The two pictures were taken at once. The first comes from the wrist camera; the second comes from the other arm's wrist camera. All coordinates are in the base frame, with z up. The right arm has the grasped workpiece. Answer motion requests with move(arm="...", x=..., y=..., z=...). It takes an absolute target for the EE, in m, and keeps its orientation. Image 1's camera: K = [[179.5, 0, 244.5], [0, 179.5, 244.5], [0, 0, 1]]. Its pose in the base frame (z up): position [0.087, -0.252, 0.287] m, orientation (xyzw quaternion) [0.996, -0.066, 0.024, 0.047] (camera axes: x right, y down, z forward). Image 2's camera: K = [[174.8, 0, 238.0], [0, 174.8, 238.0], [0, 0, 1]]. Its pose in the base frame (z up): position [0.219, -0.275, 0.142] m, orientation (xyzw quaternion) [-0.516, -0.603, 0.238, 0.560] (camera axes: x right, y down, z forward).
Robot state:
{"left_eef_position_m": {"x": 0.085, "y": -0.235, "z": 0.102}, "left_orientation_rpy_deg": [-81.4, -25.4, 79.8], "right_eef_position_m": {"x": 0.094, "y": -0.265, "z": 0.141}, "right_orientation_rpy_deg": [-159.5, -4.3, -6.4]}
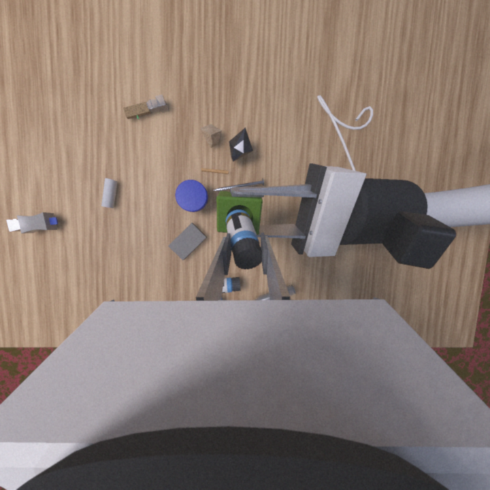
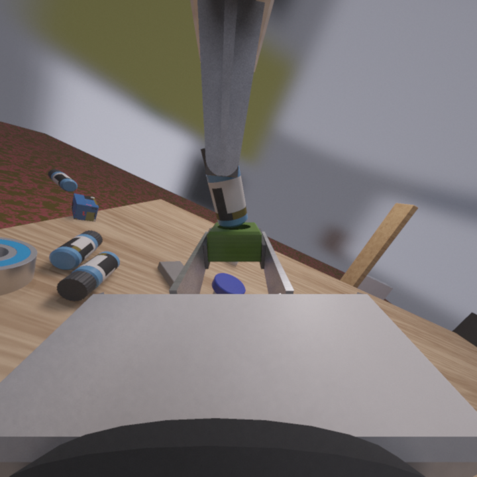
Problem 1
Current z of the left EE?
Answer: 0.102 m
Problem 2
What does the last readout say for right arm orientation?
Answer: [-159.5, -4.3, -6.4]
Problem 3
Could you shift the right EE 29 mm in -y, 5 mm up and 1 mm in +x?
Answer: move(arm="right", x=0.095, y=-0.294, z=0.146)
